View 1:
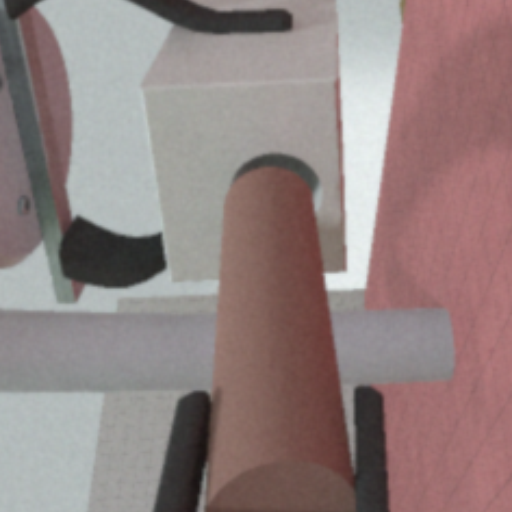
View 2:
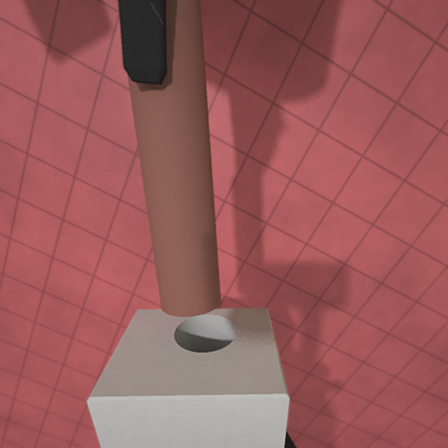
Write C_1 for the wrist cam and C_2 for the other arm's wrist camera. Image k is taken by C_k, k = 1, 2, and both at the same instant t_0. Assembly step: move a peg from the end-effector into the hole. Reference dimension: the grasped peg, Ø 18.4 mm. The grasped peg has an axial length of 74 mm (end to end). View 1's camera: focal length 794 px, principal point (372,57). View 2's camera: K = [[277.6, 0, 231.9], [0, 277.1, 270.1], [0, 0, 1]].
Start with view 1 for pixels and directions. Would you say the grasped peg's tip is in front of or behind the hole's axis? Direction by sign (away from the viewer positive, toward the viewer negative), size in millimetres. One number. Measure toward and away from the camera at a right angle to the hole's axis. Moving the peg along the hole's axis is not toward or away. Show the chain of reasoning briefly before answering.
View 1: tip at (269,207), hole at (276,193)
View 2: tip at (191,302), hole at (205,331)
Let g be the gap along the axis, d the offset away from view 1's camera, and s the offset to the right in view 1
s ≈ -1.1 mm
In view 1 it looks 2.9 mm out along the axis: 0.53 g + 0.85 d = 2.9
In view 2 it looks 9.2 mm out along the axis: 0.8 g - 0.17 d + 0.57 s = 9.2
Solving: g = 11.5 mm, d = -3.8 mm
So: -3.8
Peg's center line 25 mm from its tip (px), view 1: (272,279)
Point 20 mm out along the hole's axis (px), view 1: (269,248)
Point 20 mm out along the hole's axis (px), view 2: (202,276)
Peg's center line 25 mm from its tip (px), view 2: (183,222)
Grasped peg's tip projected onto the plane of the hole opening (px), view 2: (193,332)
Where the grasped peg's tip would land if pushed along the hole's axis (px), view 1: (273,178)
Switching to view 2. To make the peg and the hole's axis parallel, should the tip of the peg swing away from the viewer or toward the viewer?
Away
